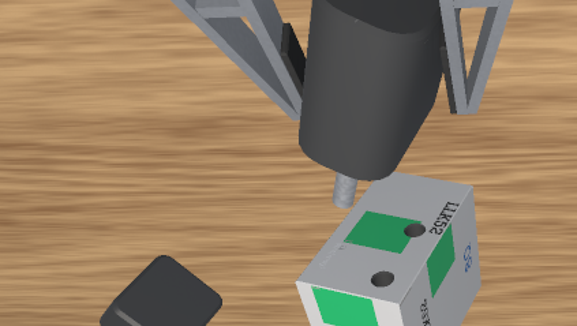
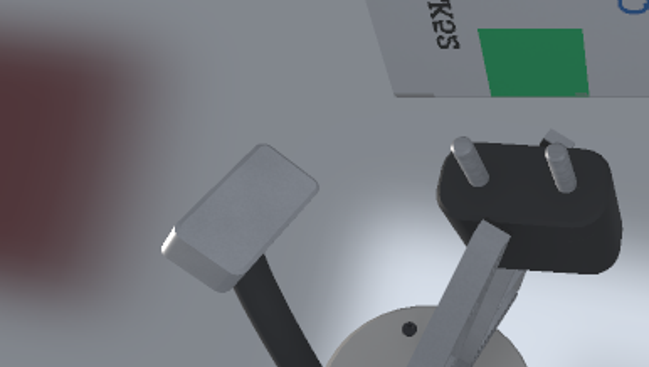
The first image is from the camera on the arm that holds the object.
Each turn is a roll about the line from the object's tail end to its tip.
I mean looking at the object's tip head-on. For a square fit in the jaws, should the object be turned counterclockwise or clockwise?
clockwise
